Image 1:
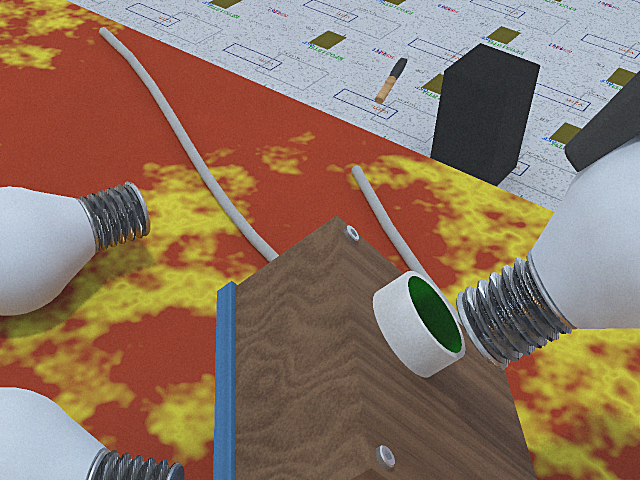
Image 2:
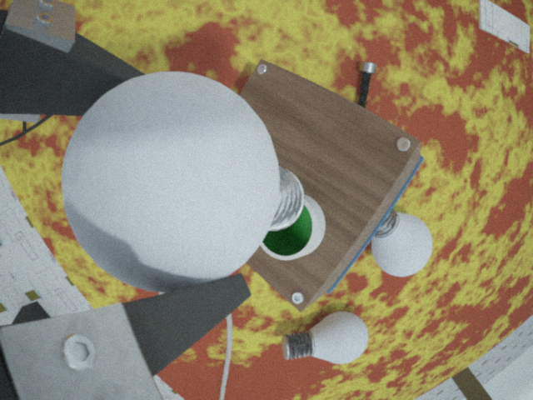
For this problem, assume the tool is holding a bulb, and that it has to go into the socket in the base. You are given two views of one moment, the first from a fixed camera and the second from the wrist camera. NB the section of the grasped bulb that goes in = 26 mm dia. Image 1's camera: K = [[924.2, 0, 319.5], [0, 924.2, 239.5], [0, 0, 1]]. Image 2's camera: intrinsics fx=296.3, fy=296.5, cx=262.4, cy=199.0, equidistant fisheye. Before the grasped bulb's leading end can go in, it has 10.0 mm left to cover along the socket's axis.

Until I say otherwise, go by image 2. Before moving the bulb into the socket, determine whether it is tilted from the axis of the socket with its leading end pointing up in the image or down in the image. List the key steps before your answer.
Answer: Leading end at (276, 199)
50 mm back along its center line: (191, 185)
If it were straight, that would be at (190, 192)
The difference has a component of 6.5 px up in the image
At about 3.76 px/mm, that's 6.5 / 3.76 = 1.7 mm
Its tail end leans asin(1.7 / 50) = 2° that way, so its leading end points down in the image
Answer: Down
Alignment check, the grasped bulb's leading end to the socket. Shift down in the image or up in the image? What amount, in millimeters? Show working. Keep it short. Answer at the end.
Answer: Leading end at (276, 199), socket at (284, 226)
Gap along the axis ≈ 10.0 mm
Pushed straight in, it lands at (287, 199)
Its miss has a component of 26.1 px up in the image
Scale that way ≈ 2.29 px/mm
Offset = 26.1 / 2.29 = 11.4 mm
Answer: 11.4 mm down
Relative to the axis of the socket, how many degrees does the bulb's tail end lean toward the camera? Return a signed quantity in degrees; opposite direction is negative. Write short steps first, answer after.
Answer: Leading end at (276, 199)
50 mm back along its center line: (191, 185)
If it were straight, that would be at (190, 192)
The difference has a component of 1.4 px toward the camera
At about 2.71 px/mm, that's 1.4 / 2.71 = 0.5 mm
Its tail end leans asin(0.5 / 50) = 1° that way, so its leading end points away from the camera
Answer: 1
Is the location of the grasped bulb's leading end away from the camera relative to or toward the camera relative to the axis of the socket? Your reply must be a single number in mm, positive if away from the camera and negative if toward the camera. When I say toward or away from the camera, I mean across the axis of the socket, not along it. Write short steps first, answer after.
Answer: Image 2: leading end at (276, 199), socket at (284, 226)
Image 1: leading end at (479, 330), socket at (435, 313)
Let g be the gap along the axis, d the offset away from image 2's camera, and s the offset downward in image 2
s ≈ -11.4 mm
In image 2 it looks 1.9 mm out along the axis: 0.44 g + 0.9 d + 0.09 s = 1.9
In image 1 it looks 8.3 mm out along the axis: 0.95 g + 0.32 d + 0.06 s = 8.3
Solving: g = 10.0 mm, d = -1.6 mm
Answer: -1.6
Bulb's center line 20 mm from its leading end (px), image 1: (538, 297)
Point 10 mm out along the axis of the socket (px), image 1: (462, 296)
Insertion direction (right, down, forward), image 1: [-0.76, 0.53, 0.38]
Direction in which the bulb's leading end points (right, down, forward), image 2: [0.49, 0.07, 0.87]
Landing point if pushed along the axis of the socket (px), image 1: (451, 347)
